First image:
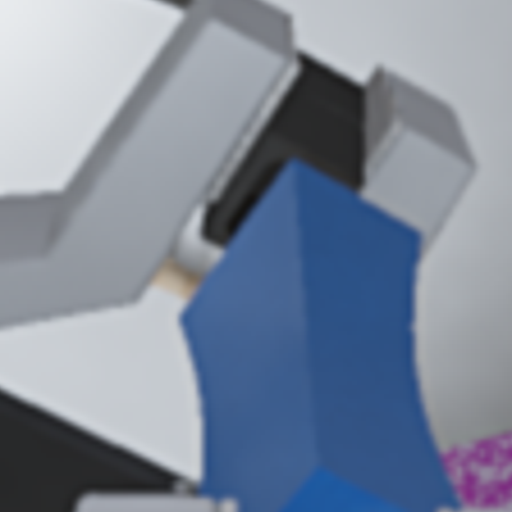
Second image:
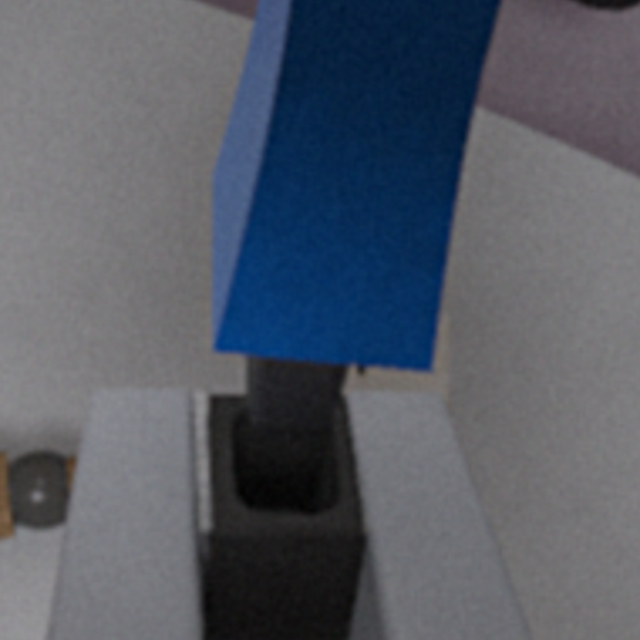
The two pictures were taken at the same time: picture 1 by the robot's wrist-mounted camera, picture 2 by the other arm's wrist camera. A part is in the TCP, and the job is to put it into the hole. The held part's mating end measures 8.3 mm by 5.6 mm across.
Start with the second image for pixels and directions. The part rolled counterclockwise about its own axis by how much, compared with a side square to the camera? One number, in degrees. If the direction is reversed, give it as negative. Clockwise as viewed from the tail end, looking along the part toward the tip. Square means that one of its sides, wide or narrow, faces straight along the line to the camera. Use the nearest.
+11
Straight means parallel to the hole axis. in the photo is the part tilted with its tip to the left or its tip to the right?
left
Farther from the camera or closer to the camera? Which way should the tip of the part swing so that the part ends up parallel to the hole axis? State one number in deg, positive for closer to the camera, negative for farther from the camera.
-1
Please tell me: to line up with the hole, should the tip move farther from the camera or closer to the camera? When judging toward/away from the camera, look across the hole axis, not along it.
closer
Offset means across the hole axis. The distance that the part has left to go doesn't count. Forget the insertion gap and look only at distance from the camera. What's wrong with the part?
Too far from the camera.
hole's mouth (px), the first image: (280, 212)
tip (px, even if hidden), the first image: (293, 207)
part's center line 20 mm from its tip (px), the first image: (303, 335)
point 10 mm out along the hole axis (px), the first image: (276, 268)
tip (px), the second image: (285, 400)
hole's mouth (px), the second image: (285, 457)
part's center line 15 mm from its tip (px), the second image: (326, 209)
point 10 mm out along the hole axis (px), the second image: (299, 342)
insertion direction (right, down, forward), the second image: [0.00, 0.59, 0.81]
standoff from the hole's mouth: 2.9 mm
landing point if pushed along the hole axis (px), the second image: (282, 431)
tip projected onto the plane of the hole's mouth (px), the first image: (294, 192)
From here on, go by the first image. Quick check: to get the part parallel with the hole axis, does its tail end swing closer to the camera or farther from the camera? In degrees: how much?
1 degree closer
